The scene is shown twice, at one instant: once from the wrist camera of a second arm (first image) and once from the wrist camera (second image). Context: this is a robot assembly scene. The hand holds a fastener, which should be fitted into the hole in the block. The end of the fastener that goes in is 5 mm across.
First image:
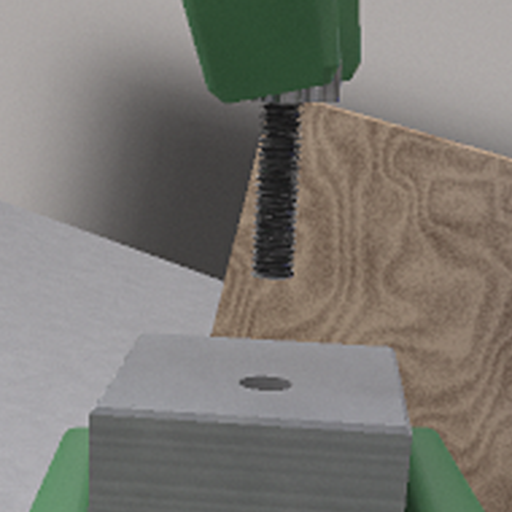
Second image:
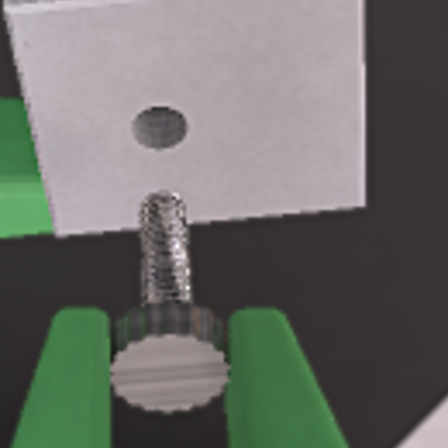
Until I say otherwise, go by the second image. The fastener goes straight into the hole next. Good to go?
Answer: Yes. It's lined up and straight, so push it straight in.
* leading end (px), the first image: (272, 276)
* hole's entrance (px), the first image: (265, 383)
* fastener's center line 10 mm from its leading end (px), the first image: (277, 184)
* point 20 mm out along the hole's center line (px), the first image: (276, 206)
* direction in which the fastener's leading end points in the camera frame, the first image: [-0.03, 0.93, 0.36]
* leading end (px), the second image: (162, 207)
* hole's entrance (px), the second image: (159, 128)
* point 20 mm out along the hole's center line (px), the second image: (164, 259)
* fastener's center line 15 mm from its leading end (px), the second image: (166, 312)
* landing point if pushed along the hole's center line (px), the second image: (159, 128)
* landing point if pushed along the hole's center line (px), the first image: (265, 383)
